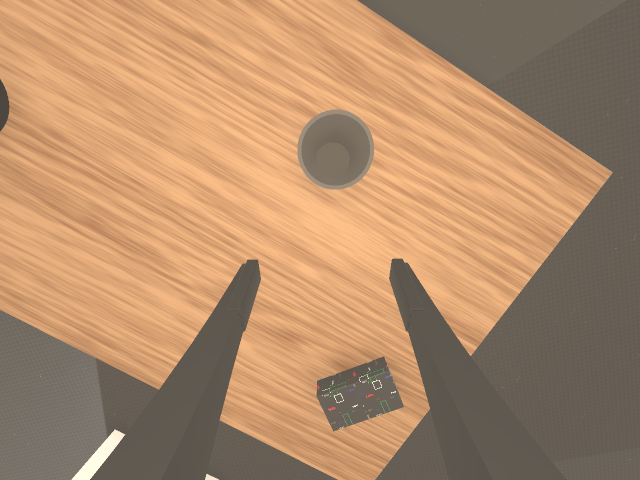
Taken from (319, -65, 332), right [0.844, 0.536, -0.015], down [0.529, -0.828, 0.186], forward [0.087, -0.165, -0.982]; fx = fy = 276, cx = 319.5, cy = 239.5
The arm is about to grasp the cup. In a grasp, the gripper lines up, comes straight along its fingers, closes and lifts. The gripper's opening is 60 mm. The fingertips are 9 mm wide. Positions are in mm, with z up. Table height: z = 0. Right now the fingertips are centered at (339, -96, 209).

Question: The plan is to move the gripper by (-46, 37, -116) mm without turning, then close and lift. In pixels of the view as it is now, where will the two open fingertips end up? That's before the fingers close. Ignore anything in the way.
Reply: (266, 164) and (337, 163)

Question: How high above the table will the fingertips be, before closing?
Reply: 93 mm

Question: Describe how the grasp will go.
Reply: The fingers miss it, and close on air.
